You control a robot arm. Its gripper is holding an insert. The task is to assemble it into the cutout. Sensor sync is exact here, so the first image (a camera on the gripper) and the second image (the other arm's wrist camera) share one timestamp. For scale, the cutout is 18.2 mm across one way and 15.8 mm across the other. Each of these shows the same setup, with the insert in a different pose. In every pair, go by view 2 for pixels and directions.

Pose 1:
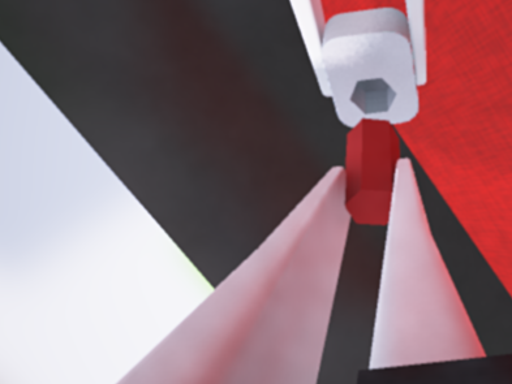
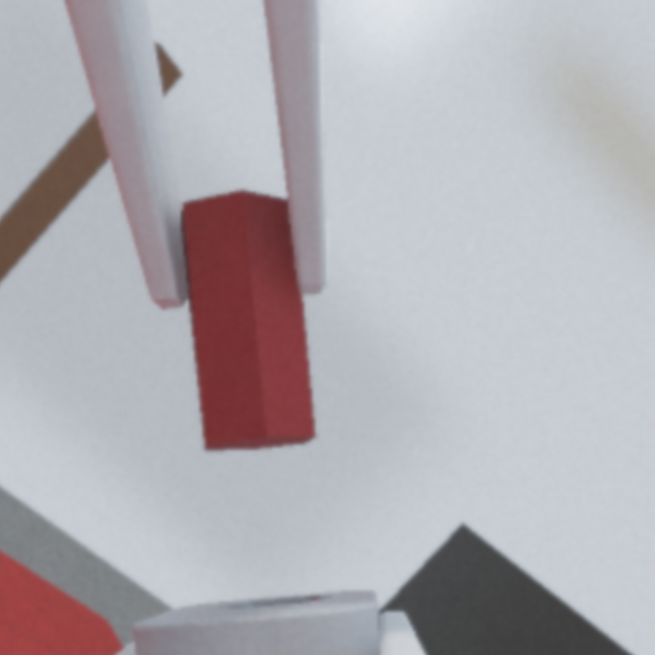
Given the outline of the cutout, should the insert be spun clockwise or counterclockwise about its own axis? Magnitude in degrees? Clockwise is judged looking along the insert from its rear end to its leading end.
16° counterclockwise
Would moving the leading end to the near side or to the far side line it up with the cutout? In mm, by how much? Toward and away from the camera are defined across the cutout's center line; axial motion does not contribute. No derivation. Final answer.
0.0 mm
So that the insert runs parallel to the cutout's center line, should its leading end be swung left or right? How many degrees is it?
0°
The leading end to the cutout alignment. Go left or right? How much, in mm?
0.0 mm
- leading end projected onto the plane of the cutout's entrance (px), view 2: (275, 602)

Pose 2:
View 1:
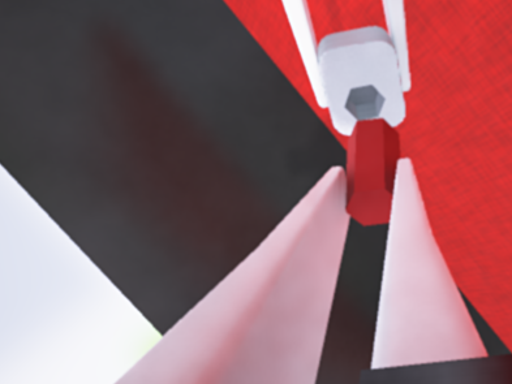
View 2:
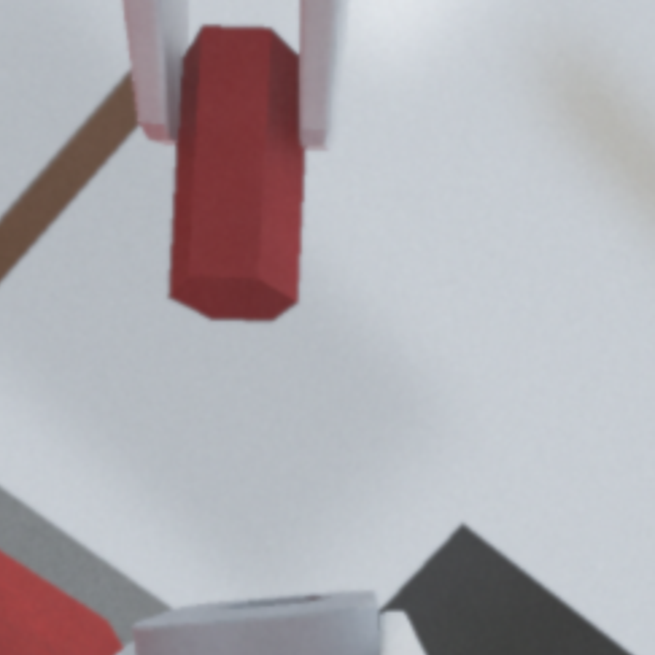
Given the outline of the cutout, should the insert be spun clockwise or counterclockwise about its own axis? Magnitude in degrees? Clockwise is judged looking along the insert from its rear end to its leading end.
0°
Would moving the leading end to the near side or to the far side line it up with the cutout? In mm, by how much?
8.2 mm to the far side
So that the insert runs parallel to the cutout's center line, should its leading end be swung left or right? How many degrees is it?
9° right
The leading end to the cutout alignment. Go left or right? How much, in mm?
1.6 mm right
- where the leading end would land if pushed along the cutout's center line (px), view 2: (264, 606)

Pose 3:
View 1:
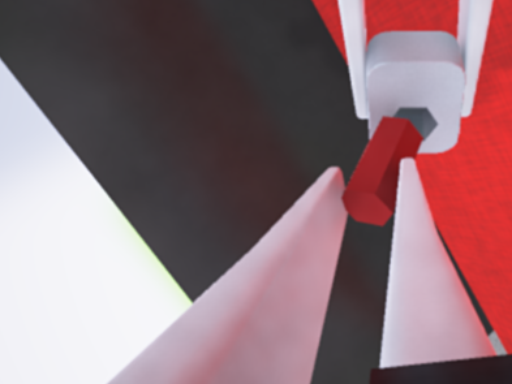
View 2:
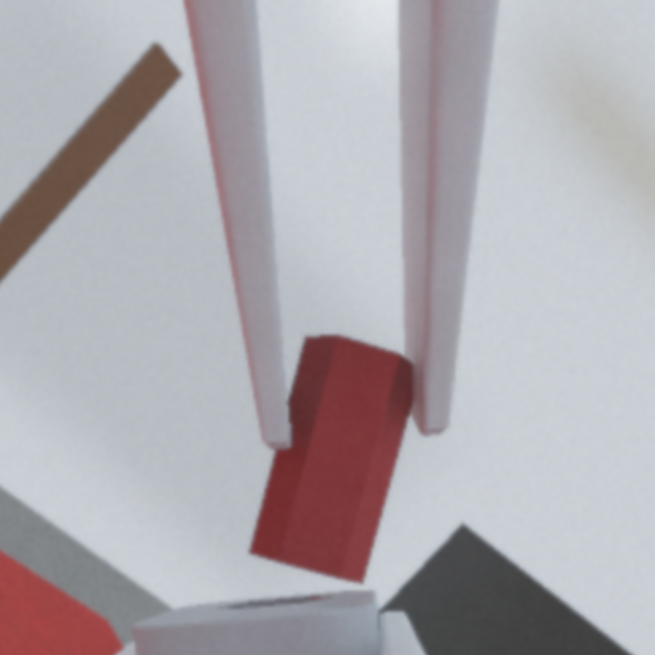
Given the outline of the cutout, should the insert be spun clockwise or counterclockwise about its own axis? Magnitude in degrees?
8° clockwise
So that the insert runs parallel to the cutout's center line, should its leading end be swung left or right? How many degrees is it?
20° right
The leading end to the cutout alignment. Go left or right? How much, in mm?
5.1 mm left
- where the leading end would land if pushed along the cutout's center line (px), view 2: (309, 599)

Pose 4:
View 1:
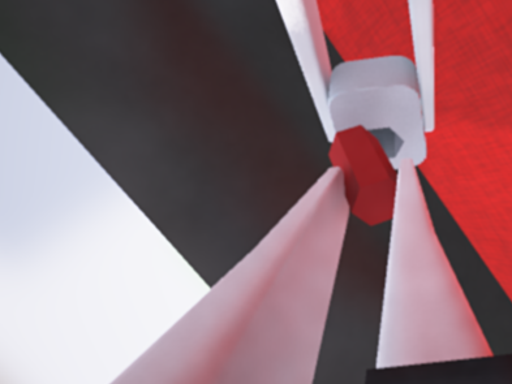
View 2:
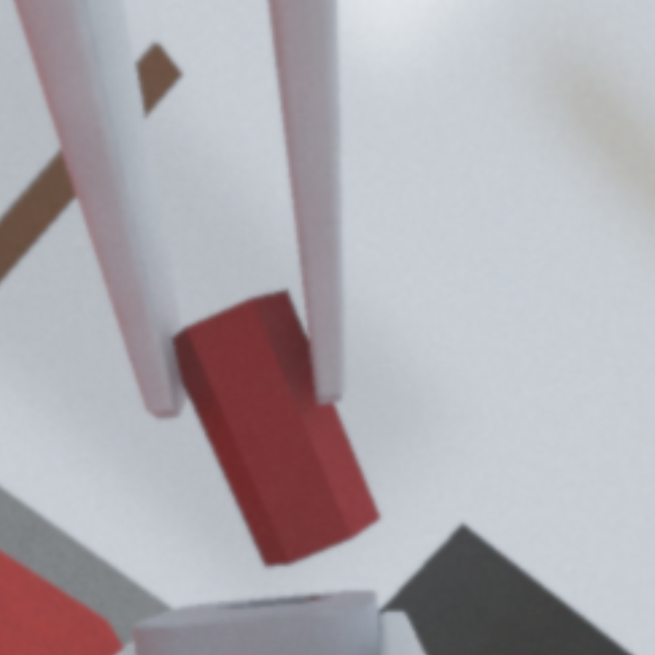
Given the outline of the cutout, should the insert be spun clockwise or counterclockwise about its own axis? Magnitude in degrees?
0°
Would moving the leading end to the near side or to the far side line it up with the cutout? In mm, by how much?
8.7 mm to the far side
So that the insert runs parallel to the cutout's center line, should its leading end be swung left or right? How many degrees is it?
18° left
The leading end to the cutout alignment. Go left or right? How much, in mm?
7.7 mm left
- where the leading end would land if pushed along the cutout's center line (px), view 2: (328, 601)

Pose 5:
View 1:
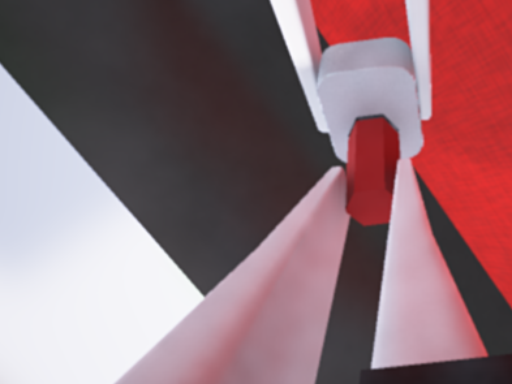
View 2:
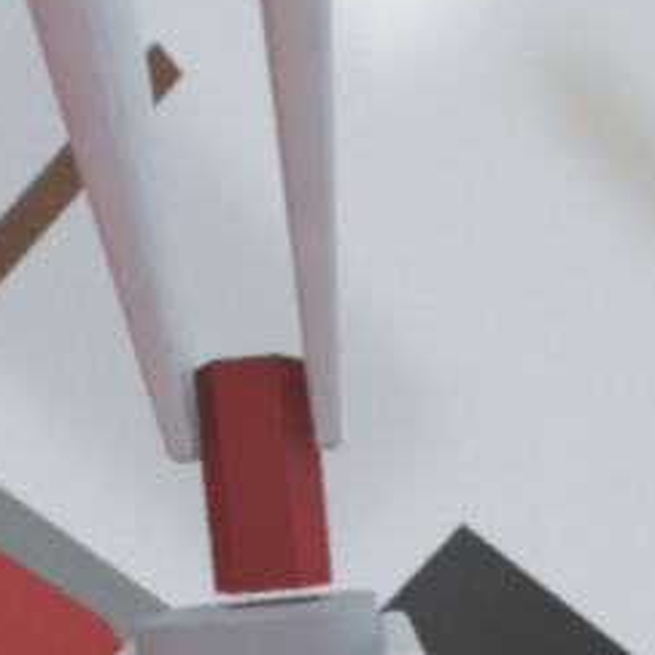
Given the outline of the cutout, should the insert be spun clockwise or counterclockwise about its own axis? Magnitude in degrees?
0°
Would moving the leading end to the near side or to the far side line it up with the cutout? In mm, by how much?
0.0 mm
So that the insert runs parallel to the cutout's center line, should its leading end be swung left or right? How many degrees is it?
0°
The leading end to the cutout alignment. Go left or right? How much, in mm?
0.0 mm
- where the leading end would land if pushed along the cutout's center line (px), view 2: (275, 602)
